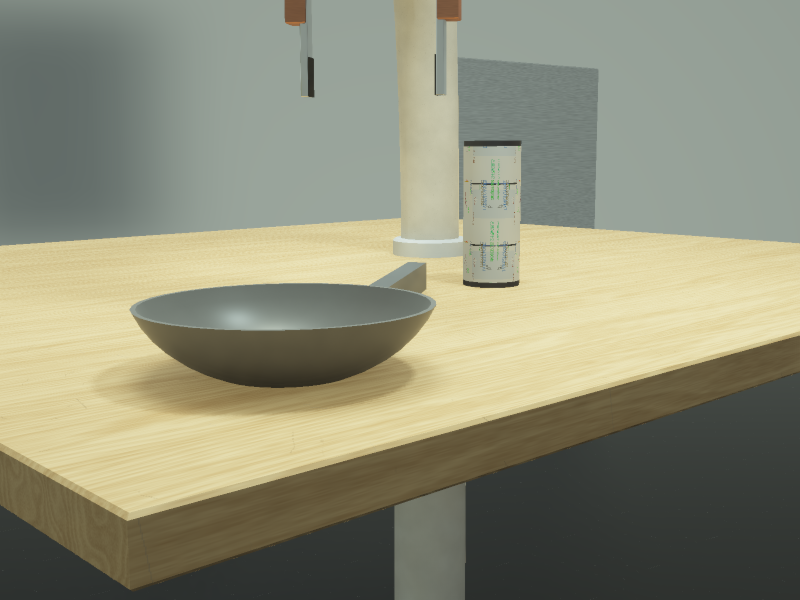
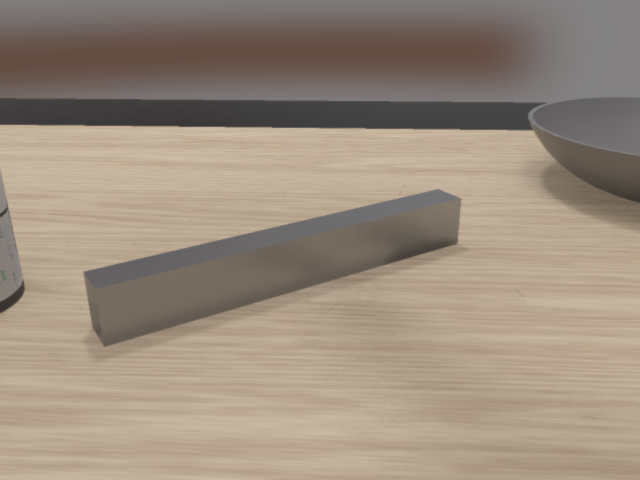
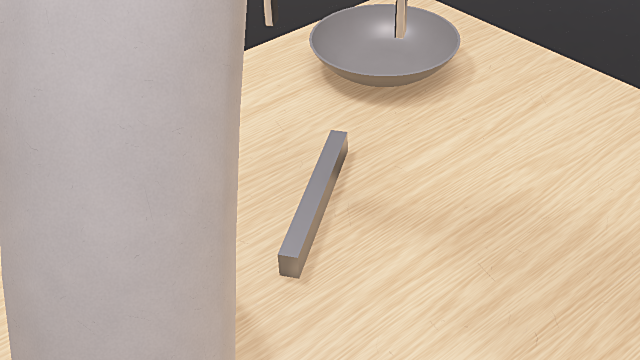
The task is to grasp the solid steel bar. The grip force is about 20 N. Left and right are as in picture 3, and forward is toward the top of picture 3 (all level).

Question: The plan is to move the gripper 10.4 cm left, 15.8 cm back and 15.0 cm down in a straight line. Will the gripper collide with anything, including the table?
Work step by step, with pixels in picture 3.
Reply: Path of the gripper's tip: (334, 28) to (206, 305)
Height above the table: 16.8 cm to 1.8 cm
After 19.2 cm, a finger hits the can at (171, 242).
Answer: Yes.
